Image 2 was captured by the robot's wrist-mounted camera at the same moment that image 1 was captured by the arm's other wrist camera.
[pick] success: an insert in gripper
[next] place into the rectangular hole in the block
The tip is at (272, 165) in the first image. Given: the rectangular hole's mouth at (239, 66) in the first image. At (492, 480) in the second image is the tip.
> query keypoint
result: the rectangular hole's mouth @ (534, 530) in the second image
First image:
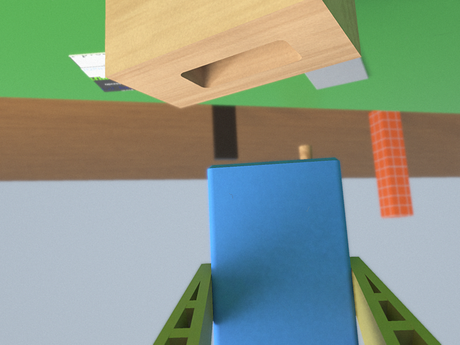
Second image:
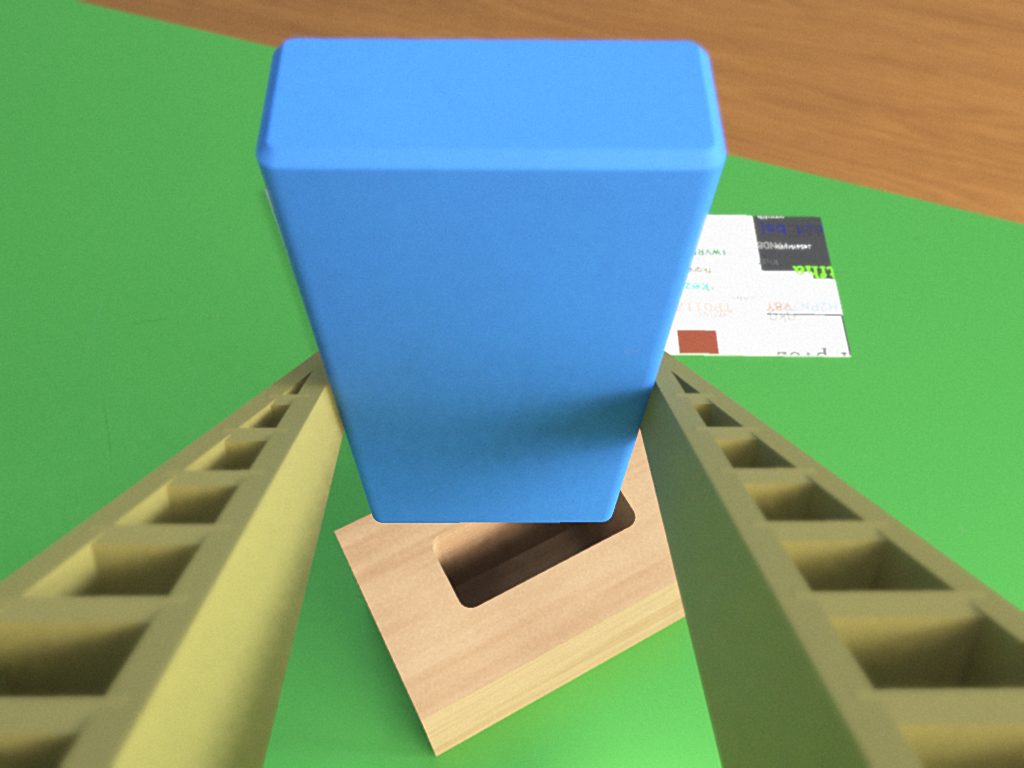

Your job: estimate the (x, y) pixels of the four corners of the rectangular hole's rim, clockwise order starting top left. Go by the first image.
(177, 74), (283, 38), (304, 59), (205, 89)
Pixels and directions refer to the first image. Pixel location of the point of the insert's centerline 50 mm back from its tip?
(283, 331)
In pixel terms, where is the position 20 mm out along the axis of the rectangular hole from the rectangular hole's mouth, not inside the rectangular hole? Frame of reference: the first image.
(242, 121)
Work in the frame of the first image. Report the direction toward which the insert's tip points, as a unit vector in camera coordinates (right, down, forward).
[-0.05, -0.98, 0.19]
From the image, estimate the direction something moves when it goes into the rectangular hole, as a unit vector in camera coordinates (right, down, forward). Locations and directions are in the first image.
[-0.05, -0.98, 0.19]
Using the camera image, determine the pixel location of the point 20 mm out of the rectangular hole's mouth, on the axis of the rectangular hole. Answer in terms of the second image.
(539, 493)
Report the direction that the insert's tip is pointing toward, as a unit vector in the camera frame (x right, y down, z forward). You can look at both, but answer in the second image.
[-0.02, 0.50, 0.87]
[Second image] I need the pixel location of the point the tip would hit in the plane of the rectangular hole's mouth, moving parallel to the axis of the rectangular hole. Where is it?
(492, 552)
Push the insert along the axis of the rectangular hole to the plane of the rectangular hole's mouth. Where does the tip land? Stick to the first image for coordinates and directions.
(264, 58)
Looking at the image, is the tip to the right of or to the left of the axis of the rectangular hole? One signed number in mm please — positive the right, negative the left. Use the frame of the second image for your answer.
-8
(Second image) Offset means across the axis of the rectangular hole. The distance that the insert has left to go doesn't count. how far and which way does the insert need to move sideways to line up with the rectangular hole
8 mm right
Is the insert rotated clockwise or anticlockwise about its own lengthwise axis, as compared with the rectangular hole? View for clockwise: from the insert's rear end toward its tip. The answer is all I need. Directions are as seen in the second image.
clockwise
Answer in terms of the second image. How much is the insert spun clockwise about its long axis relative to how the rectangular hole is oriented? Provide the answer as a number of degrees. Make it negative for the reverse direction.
28
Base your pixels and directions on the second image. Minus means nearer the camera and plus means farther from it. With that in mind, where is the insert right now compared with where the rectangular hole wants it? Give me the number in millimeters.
-5 mm
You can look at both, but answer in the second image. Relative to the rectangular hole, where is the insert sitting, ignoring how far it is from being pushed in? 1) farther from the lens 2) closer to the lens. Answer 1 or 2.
2
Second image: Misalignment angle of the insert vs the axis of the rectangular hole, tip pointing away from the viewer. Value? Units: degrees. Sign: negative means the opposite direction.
0
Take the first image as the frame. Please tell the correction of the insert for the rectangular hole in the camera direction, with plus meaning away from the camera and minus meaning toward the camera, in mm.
+5 mm
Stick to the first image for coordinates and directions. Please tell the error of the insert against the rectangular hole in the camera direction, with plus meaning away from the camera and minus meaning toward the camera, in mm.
-5 mm
